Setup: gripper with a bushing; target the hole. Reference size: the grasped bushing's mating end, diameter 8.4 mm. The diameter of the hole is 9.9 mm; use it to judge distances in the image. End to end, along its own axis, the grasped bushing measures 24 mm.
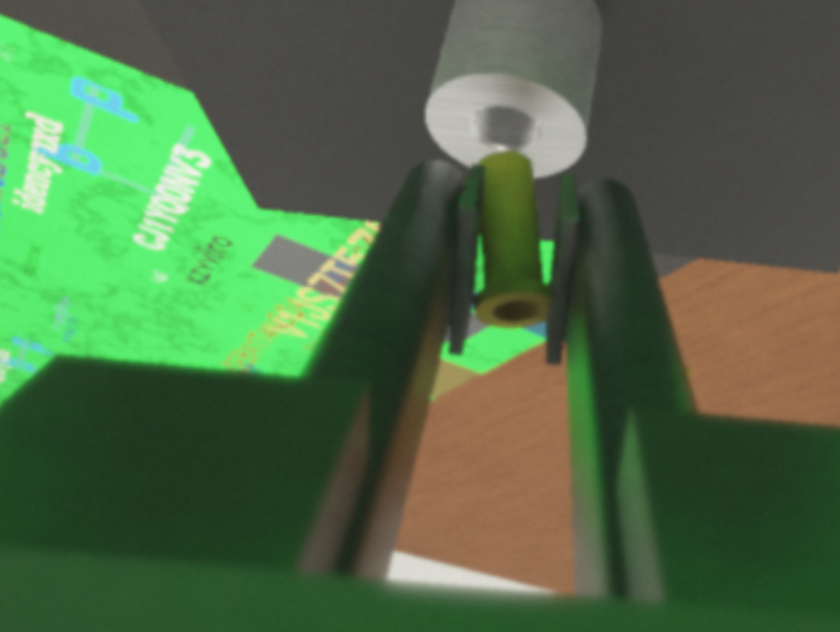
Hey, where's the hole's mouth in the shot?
(505, 130)
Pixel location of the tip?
(504, 167)
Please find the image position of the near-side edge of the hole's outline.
(509, 109)
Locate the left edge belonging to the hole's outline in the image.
(473, 123)
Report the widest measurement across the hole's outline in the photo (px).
65
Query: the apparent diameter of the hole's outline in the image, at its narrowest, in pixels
40
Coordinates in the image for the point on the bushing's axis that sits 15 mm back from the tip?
(511, 256)
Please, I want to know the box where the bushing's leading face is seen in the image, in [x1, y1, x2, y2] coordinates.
[476, 150, 532, 183]
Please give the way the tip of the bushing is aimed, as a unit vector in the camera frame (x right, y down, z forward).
[-0.10, -0.88, 0.46]
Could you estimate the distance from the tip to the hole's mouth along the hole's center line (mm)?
7.3
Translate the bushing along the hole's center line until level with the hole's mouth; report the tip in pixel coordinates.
(512, 128)
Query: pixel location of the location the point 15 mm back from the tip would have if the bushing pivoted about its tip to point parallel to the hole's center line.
(486, 254)
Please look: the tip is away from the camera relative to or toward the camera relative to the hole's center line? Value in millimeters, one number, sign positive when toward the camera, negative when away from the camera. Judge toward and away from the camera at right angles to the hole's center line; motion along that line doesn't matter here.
+0.7
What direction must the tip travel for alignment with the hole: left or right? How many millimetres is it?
1.0 mm left
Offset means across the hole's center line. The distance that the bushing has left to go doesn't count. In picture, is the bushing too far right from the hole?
Yes
